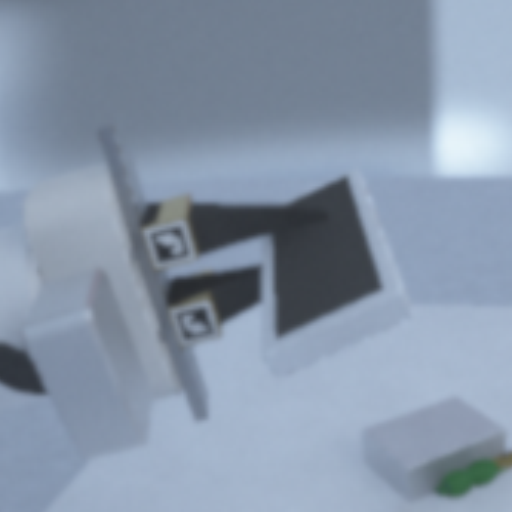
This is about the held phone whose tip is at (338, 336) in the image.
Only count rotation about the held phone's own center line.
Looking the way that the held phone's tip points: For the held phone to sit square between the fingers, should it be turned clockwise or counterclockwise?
Counterclockwise
